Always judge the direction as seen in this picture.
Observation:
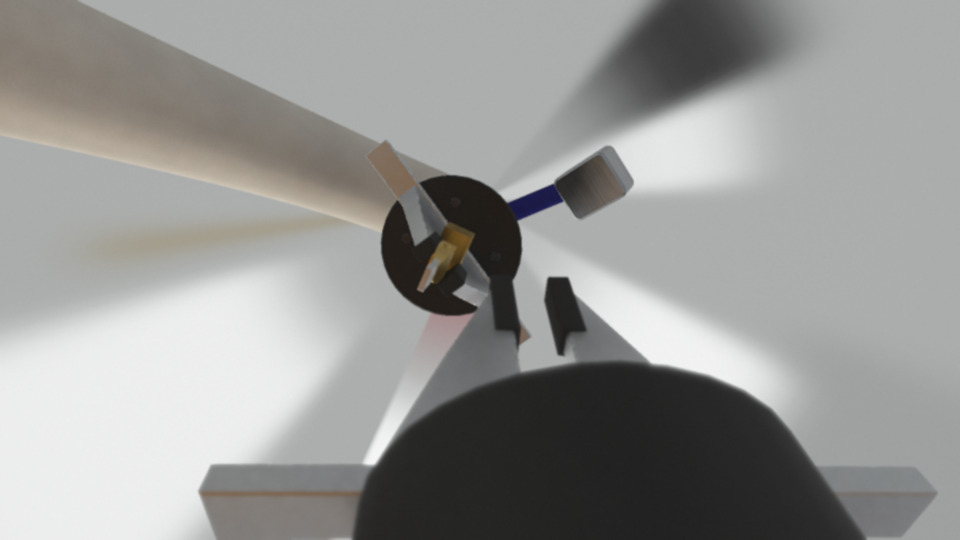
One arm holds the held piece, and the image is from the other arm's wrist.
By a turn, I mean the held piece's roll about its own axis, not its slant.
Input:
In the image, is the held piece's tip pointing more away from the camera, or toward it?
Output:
Toward
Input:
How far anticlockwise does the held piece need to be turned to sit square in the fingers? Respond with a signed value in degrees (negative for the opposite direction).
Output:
-29
